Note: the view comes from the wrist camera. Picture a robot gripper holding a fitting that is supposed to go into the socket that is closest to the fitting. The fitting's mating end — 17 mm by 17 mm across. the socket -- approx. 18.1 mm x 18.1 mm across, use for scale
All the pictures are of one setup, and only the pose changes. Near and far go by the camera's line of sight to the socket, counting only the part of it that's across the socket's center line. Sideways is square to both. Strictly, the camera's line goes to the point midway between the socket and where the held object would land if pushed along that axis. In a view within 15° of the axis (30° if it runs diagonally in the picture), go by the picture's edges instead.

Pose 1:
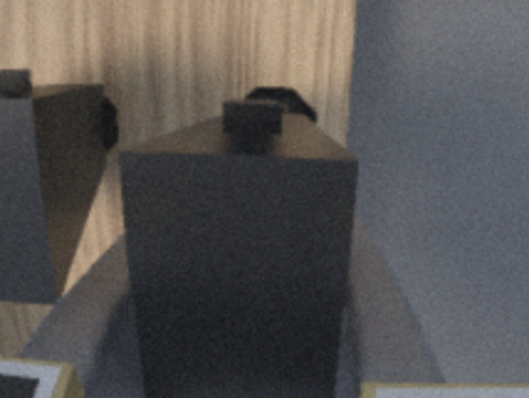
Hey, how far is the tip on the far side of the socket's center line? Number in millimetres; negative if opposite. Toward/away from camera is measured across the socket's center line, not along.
-0.4
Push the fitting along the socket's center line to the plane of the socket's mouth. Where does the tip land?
(273, 126)

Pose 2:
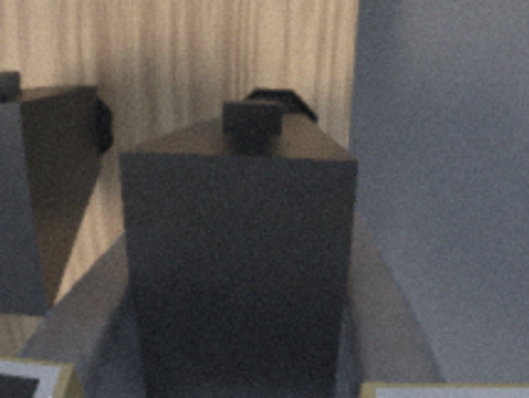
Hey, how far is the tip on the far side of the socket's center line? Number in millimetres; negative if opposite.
0.0
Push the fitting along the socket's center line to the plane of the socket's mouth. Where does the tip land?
(272, 132)

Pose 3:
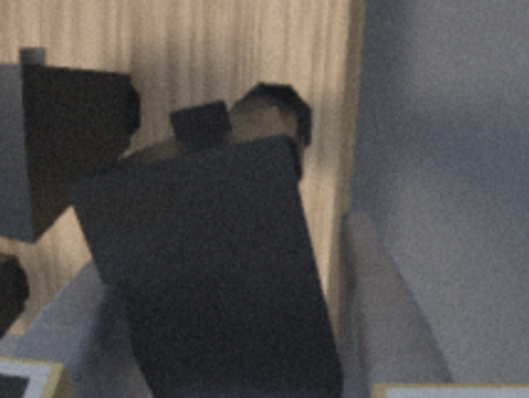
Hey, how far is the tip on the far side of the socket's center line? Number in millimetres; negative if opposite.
-2.4
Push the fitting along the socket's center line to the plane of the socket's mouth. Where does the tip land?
(283, 121)

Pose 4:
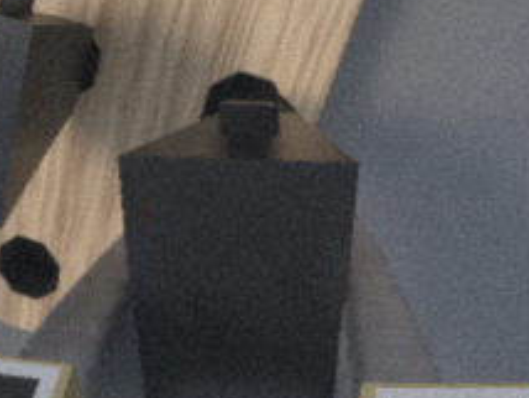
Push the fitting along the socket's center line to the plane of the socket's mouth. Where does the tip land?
(267, 120)

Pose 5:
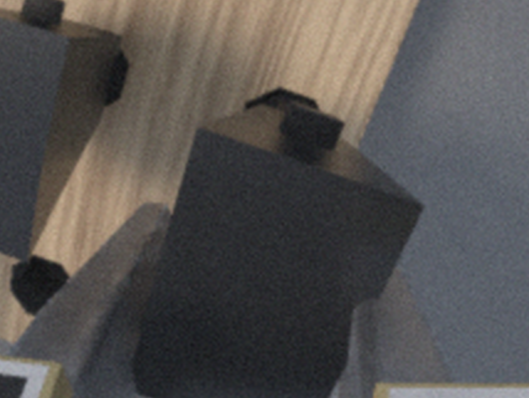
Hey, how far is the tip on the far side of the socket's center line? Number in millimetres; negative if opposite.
-0.1
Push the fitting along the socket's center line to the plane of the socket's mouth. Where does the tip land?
(284, 133)

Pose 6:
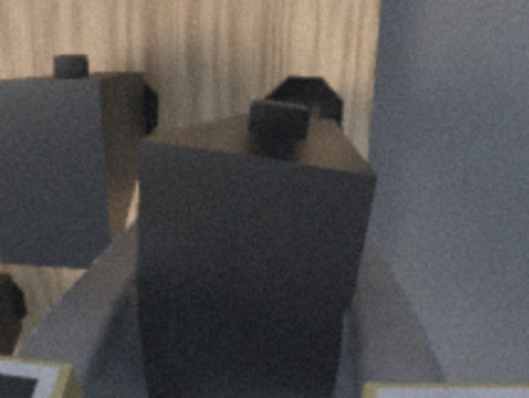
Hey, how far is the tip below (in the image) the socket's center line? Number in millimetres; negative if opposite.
-0.2
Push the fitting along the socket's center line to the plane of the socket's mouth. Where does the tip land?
(302, 114)

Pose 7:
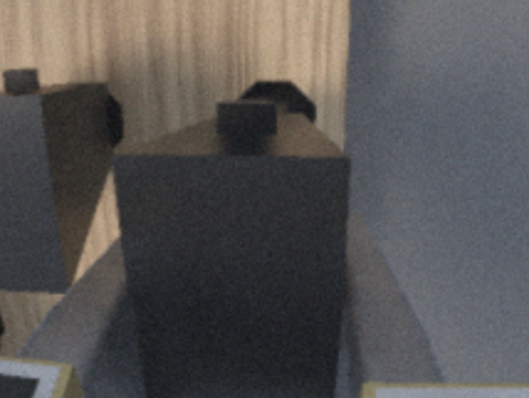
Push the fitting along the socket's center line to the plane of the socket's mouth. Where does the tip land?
(274, 121)

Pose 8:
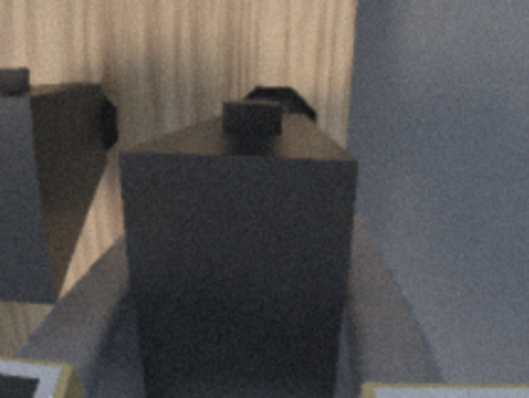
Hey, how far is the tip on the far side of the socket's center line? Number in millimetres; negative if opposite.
-0.3
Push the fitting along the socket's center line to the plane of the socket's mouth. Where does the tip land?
(273, 127)
